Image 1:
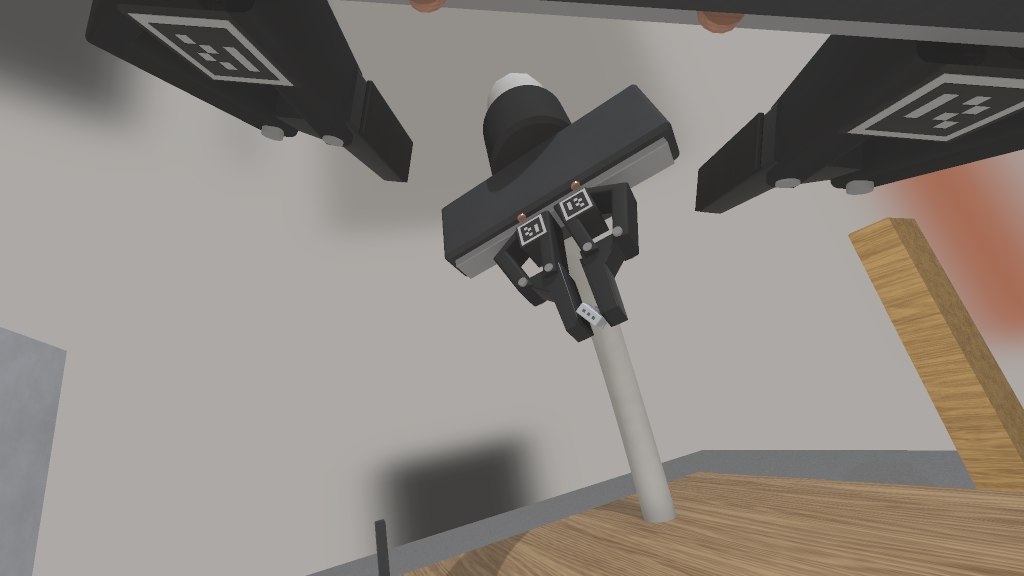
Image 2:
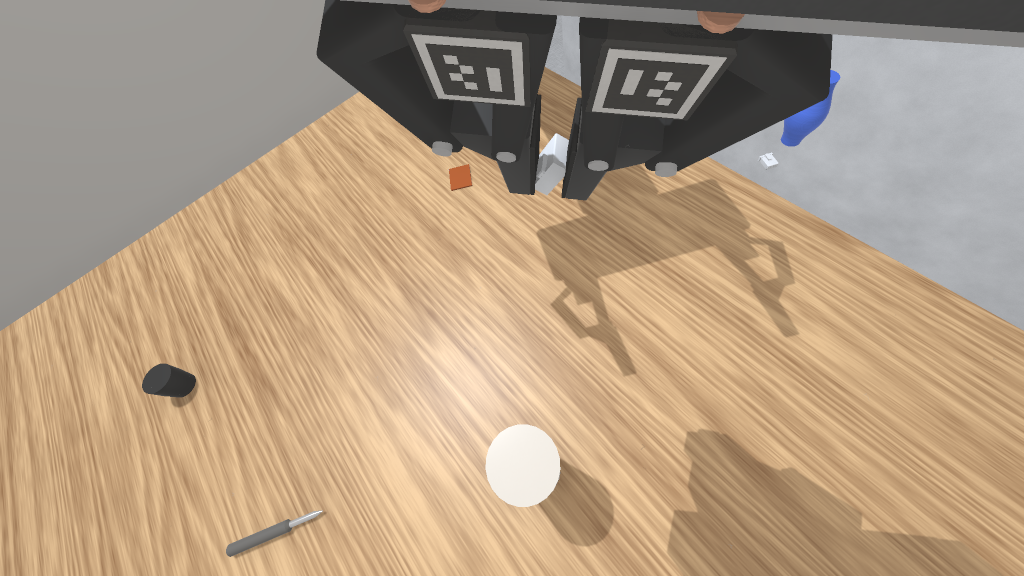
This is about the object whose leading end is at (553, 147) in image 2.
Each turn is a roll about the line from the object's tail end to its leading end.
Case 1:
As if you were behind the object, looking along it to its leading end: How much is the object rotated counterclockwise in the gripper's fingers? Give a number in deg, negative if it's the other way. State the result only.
-28
